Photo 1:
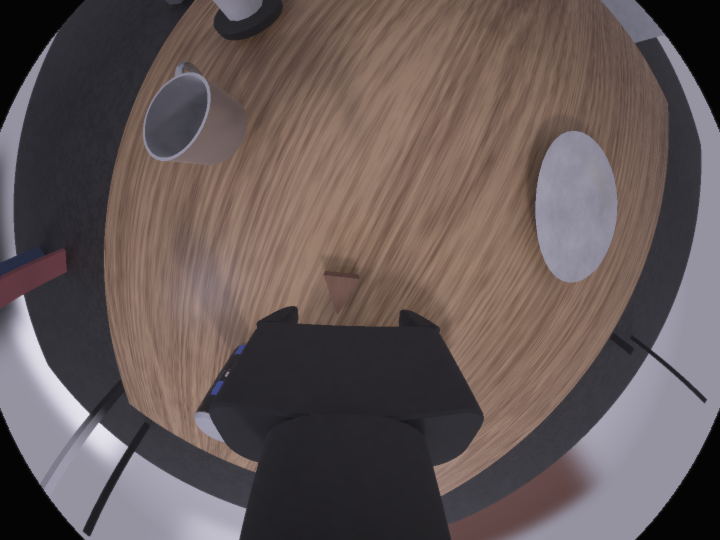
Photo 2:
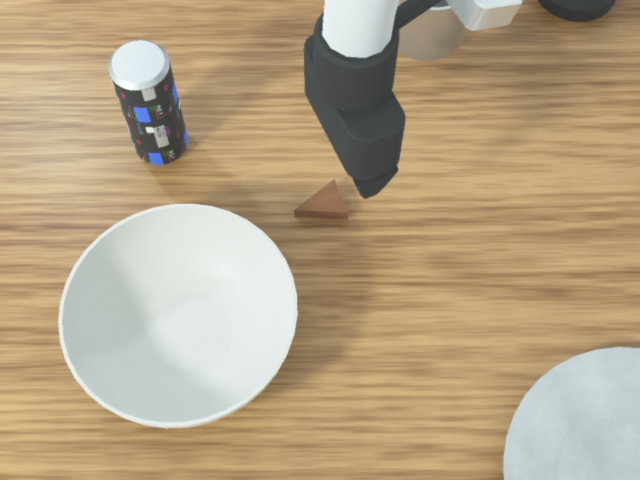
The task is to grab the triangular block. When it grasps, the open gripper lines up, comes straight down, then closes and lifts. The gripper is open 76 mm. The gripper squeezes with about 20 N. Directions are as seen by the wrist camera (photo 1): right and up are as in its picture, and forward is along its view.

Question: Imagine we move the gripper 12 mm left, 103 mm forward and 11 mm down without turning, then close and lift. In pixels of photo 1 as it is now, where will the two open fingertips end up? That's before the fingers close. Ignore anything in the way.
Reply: (310, 307) and (375, 309)

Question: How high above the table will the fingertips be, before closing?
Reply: 5 mm

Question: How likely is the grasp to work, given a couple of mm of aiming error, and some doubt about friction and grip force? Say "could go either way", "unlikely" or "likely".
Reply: likely

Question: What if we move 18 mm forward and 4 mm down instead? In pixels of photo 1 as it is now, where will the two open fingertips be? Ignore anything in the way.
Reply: (303, 314) and (395, 317)

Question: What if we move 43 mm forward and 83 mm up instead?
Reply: (310, 215) and (391, 218)
